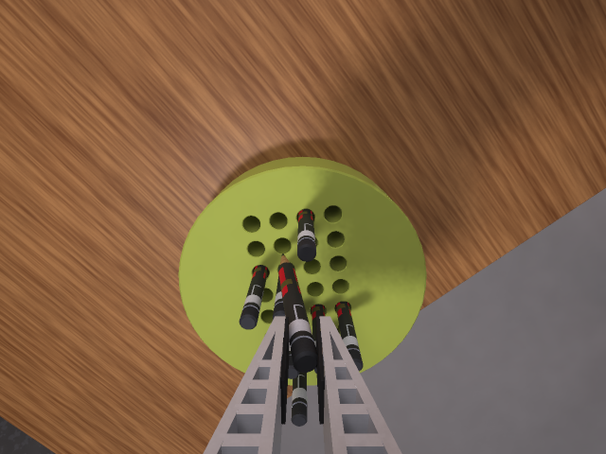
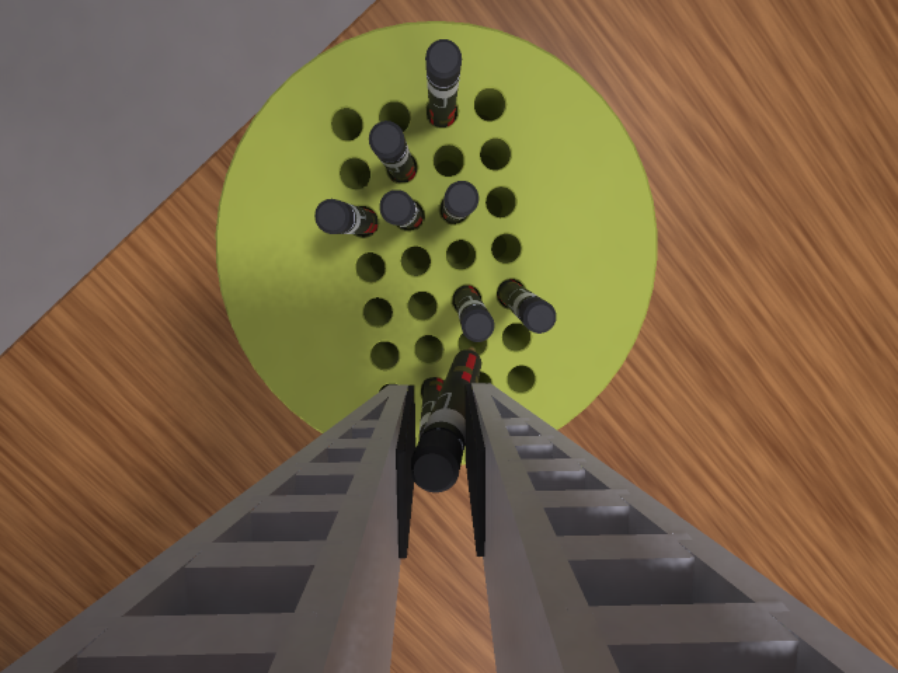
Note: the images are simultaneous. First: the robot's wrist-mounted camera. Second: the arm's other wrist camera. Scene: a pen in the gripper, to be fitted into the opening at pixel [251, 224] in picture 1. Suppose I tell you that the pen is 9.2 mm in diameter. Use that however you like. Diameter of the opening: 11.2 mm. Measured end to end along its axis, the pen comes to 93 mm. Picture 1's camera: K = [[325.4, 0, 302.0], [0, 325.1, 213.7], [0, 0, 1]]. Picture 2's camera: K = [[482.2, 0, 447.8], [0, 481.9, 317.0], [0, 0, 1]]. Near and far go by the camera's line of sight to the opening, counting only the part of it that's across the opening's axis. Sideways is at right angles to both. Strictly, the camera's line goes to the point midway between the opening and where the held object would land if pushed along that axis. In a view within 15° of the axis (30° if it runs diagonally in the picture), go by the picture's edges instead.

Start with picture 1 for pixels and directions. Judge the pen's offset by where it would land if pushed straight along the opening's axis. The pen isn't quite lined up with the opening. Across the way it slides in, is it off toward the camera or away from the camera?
away
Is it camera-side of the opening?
No.
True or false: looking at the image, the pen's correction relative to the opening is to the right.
False
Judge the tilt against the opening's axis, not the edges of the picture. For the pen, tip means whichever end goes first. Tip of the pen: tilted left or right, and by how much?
Left by 8°
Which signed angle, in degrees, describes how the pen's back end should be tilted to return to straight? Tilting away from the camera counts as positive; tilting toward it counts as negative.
+3°
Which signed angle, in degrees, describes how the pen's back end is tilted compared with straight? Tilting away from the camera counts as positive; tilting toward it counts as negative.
-3°
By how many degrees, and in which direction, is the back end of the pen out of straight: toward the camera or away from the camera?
3°, toward the camera
